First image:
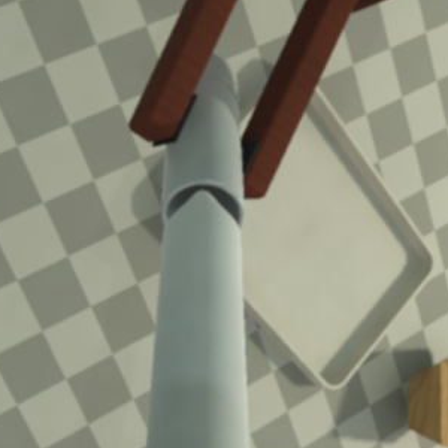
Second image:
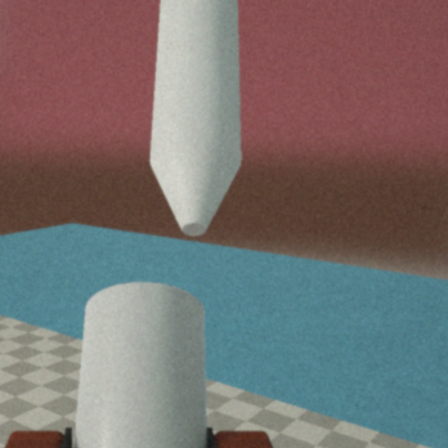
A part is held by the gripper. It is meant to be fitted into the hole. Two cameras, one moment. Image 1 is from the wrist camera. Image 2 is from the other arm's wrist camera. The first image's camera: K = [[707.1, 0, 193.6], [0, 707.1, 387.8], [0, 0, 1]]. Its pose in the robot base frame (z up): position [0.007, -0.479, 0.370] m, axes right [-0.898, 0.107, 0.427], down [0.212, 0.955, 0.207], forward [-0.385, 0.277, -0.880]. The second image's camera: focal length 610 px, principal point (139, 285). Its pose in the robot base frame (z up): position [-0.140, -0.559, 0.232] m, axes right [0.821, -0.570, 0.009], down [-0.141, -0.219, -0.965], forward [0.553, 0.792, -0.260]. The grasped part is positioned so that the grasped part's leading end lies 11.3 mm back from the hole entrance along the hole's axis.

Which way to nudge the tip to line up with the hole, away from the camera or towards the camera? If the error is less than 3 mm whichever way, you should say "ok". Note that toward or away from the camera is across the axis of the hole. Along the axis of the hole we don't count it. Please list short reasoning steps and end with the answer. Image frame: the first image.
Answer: The first image: tip at (202, 198), hole at (202, 216)
The second image: tip at (193, 229), hole at (145, 310)
Let g be the gap along the axis, d the offset away from the first image's camera, and s the offset to the right in the first image
s ≈ -0.1 mm
In the first image it looks -4.2 mm out along the axis: 0.59 g + 0.8 d = -4.2
In the second image it looks 14.9 mm out along the axis: 0.89 g - 0.36 d + 0.27 s = 14.9
Solving: g = 11.3 mm, d = -13.6 mm
Answer: Away
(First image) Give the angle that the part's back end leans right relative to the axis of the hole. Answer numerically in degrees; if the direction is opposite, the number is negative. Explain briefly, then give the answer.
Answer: Tip at (202, 198)
50 mm back along its center line: (199, 346)
If it were straight, that would be at (201, 352)
The difference has a component of 2.3 px left
At about 5.19 px/mm, that's 2.3 / 5.19 = 0.4 mm
Its back end leans asin(0.4 / 50) = 0° that way
Answer: 0
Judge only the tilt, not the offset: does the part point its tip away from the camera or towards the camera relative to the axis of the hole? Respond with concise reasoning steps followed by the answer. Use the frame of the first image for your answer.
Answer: Tip at (202, 198)
50 mm back along its center line: (199, 346)
If it were straight, that would be at (201, 352)
The difference has a component of 5.6 px towards the camera
At about 3.55 px/mm, that's 5.6 / 3.55 = 1.6 mm
Its back end leans asin(1.6 / 50) = 2° that way, so its tip points away from the camera
Answer: Away
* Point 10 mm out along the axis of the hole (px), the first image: (202, 240)
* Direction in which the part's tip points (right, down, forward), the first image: [0.02, -0.75, 0.67]
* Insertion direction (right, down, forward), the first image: [0.01, -0.77, 0.64]
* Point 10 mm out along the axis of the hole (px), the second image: (146, 264)
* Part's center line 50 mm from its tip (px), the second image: (198, 37)
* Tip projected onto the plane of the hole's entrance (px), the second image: (194, 284)
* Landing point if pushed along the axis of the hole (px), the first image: (202, 171)
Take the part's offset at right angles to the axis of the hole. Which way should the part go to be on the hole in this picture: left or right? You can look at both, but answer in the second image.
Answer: left
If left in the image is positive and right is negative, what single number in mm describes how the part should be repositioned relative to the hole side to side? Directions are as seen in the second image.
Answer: +8.8 mm
